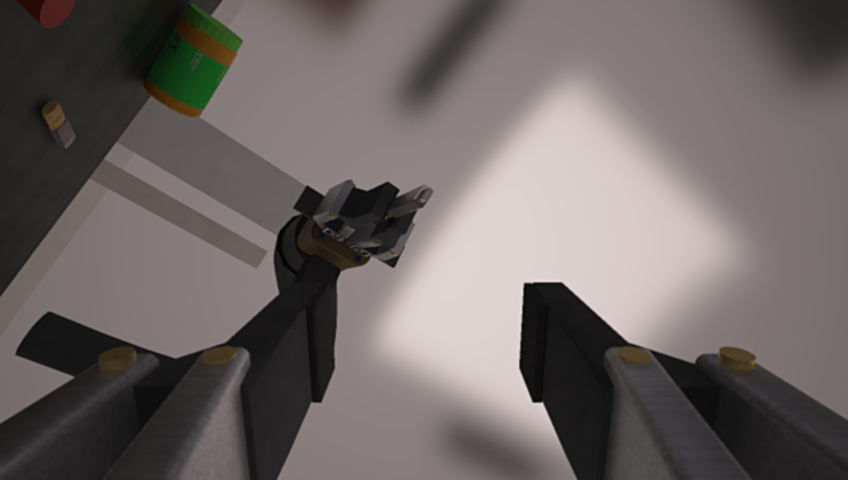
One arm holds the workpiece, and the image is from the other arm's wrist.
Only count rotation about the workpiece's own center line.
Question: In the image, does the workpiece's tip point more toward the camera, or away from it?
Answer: Toward
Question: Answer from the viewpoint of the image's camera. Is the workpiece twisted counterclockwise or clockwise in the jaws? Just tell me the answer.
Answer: Clockwise
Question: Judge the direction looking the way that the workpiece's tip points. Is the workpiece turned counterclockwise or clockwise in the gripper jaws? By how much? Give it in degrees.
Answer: 8° counterclockwise
